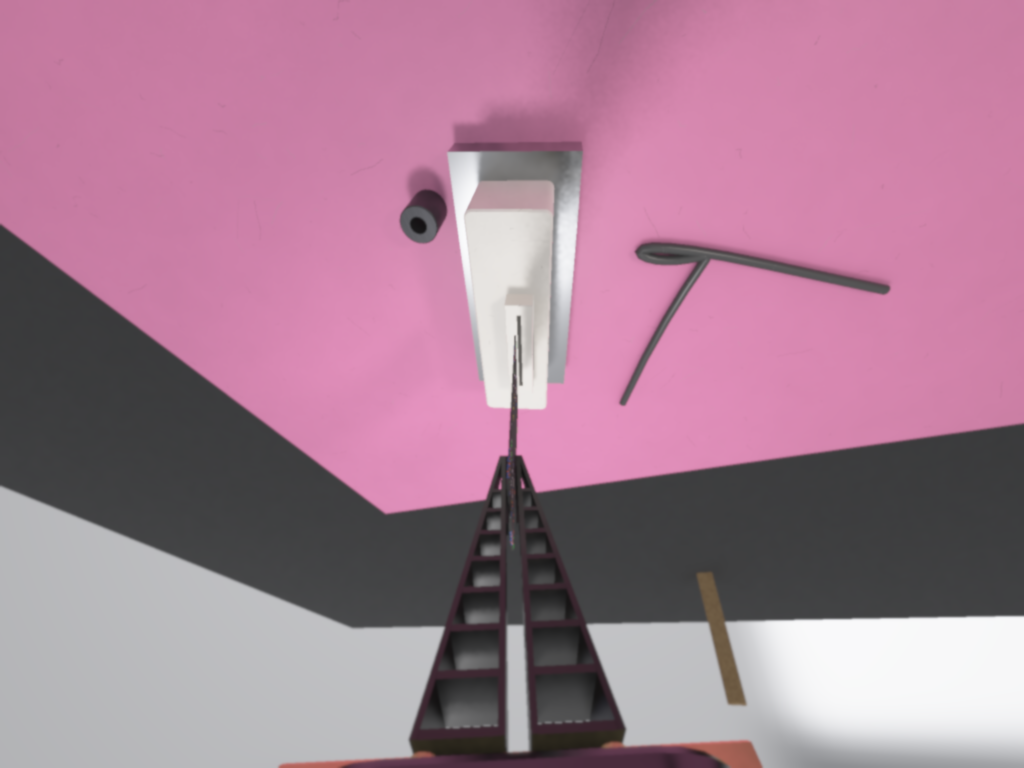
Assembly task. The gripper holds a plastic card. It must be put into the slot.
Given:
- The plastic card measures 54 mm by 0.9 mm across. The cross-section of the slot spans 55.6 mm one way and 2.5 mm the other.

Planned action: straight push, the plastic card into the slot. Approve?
No. Swing the plastic card's rear end 3 degrees left, pivoting on its tip. Move the plastic card 1 mm right and 5 mm farther from the camera. Then slide it straight in.

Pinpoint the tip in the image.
(516, 374)

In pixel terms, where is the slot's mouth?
(519, 353)

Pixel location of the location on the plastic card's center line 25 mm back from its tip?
(515, 407)

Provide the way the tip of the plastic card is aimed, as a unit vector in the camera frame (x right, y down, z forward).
[0.02, -0.69, 0.72]

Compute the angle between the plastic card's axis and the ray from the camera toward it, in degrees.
42

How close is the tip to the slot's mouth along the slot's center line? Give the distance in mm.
24 mm

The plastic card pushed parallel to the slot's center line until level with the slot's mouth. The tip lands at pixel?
(519, 346)

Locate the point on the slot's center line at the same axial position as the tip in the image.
(516, 381)
